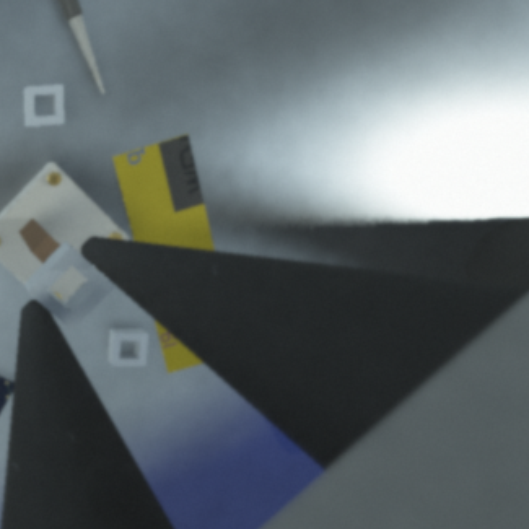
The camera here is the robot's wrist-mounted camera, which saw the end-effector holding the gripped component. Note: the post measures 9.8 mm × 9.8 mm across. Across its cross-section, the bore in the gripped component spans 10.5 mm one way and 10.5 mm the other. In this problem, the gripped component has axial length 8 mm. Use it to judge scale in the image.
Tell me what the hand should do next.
Swing the gripped component's rear end 2 deg to the left and 4 deg toward the top of the picture, pivoting on its leading end. Move the gripped component 2 mm toward the top of the picture. Then guide it straight on.

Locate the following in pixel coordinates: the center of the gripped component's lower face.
(65, 281)

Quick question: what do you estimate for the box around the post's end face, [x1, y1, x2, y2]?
[31, 234, 67, 269]

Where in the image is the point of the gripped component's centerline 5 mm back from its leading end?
(69, 286)

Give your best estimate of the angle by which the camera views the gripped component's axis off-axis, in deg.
21 deg

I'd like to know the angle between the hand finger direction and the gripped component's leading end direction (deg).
5 deg

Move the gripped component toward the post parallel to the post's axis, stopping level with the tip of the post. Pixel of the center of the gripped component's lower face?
(47, 257)

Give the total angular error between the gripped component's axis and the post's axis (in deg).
4 deg
